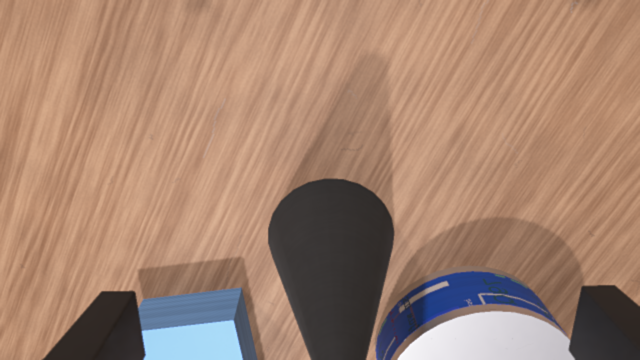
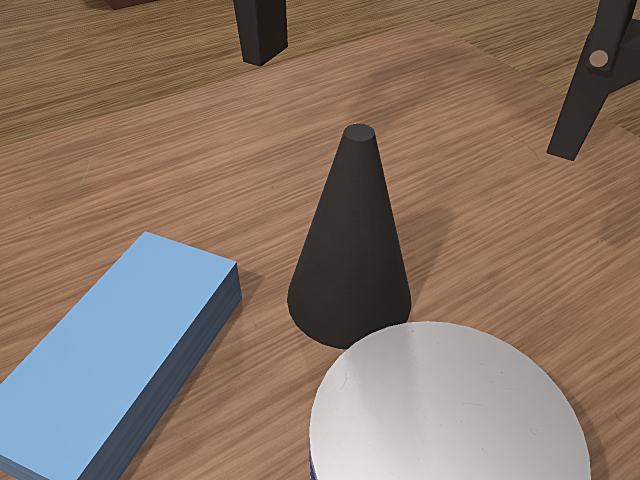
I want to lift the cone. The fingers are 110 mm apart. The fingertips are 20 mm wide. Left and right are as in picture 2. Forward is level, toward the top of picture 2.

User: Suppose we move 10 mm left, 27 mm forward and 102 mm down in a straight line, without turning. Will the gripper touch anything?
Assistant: Yes.
